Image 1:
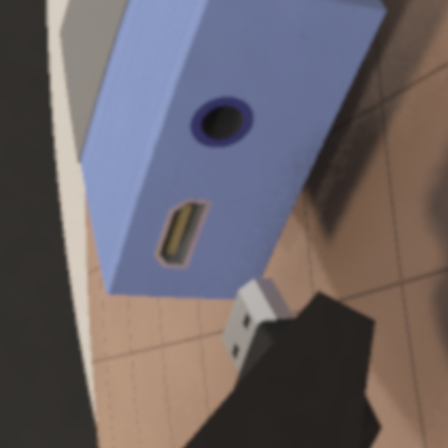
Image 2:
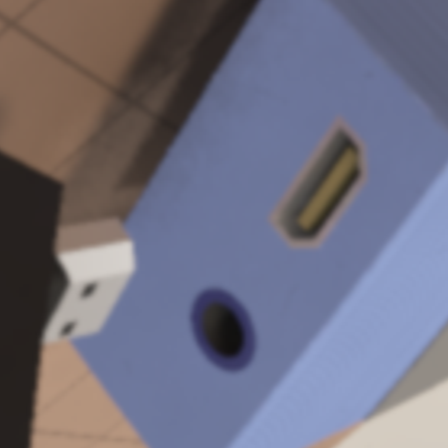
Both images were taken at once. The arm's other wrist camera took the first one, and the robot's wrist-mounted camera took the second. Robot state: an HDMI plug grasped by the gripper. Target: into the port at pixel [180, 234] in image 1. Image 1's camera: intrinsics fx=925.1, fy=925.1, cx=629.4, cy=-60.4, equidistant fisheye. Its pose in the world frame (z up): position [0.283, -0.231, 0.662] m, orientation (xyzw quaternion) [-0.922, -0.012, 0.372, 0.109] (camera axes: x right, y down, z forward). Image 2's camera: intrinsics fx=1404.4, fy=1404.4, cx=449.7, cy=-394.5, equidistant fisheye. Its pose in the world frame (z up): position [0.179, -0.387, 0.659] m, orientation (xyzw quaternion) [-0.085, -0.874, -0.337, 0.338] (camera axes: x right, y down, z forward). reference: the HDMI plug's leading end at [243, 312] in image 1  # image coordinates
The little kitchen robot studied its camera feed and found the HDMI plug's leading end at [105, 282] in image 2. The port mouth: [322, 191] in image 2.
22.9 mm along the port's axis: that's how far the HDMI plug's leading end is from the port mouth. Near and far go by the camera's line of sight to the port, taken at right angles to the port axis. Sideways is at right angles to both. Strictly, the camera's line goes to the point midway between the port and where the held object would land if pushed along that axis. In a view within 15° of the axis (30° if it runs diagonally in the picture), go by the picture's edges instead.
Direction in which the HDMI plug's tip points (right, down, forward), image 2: [0.67, 0.12, 0.73]
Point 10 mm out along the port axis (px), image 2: [252, 212]
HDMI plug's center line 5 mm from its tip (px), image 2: [59, 291]
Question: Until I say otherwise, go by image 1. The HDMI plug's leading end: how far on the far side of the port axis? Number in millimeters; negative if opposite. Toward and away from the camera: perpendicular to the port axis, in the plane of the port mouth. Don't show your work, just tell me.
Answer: -6.6
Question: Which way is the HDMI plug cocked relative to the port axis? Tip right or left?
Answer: Left
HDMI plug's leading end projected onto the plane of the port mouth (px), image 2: [275, 232]
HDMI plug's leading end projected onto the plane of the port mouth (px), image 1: [203, 198]
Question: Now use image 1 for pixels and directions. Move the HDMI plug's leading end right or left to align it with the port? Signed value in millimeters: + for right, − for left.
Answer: -5.3
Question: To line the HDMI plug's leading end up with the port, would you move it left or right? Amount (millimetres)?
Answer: Left, 5.3 mm
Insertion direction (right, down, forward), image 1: [-0.54, -0.50, 0.68]
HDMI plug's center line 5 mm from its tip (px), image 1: [257, 339]
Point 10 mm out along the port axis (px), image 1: [195, 281]
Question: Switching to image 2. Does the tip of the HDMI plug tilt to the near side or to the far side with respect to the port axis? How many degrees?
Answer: Near side, 6°
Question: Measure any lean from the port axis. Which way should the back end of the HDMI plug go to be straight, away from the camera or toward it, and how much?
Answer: Toward the camera, 6 degrees.
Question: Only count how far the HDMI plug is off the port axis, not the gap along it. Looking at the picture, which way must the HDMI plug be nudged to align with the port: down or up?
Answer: Up
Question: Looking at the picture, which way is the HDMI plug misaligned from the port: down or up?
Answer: Down
